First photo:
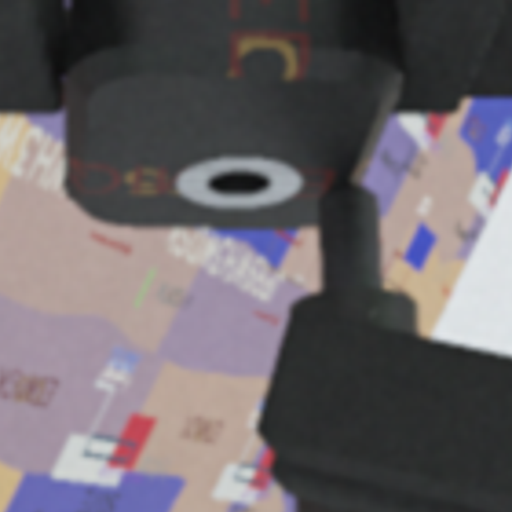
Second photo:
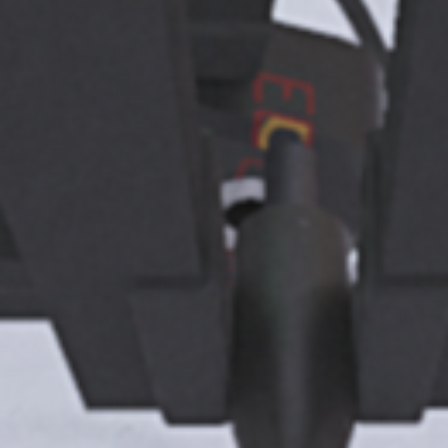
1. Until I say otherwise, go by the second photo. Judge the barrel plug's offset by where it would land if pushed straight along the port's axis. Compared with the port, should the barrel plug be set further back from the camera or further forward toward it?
Further back
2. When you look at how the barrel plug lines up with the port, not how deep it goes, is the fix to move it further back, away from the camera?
Yes
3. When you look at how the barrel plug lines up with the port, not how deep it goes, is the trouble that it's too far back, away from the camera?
No
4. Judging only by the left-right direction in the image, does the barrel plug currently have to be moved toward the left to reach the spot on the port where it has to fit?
Yes
